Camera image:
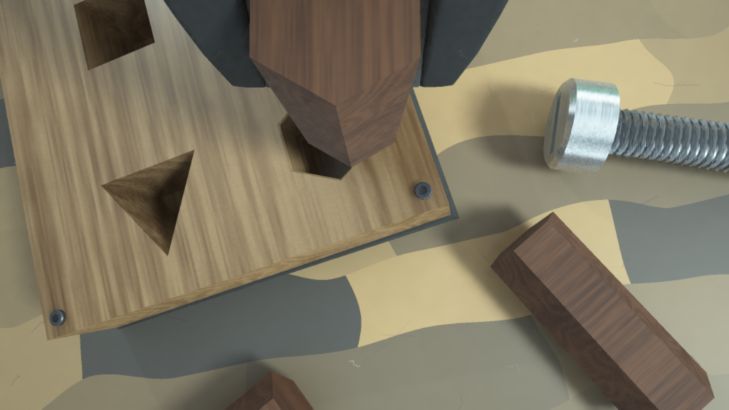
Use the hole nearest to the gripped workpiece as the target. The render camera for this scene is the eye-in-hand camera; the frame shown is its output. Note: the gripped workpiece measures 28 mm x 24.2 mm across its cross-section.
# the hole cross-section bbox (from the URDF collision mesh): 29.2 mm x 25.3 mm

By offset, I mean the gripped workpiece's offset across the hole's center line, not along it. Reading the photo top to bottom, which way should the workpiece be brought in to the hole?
Toward the bottom

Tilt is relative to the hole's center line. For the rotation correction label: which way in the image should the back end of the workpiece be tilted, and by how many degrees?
Left, 11°

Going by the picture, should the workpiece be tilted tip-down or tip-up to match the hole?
tip-down

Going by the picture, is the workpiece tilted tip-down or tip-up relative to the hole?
tip-up

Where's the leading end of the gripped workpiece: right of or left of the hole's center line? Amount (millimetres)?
right, 8.4 mm

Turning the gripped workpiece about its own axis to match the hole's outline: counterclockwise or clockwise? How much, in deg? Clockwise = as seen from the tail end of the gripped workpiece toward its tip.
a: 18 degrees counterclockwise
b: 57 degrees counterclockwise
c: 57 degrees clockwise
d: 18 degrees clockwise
a

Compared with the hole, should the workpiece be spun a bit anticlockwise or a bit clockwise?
anticlockwise

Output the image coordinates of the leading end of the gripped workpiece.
(351, 118)

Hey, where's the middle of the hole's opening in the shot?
(325, 132)

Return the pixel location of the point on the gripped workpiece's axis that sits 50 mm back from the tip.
(341, 51)

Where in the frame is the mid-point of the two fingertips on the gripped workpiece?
(343, 80)

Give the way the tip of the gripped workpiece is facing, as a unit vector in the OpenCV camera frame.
[-0.02, 0.07, 1.00]

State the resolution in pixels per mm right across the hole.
3.3

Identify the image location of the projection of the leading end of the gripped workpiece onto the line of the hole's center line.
(322, 129)

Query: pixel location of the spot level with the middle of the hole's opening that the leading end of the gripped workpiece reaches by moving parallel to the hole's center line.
(353, 121)
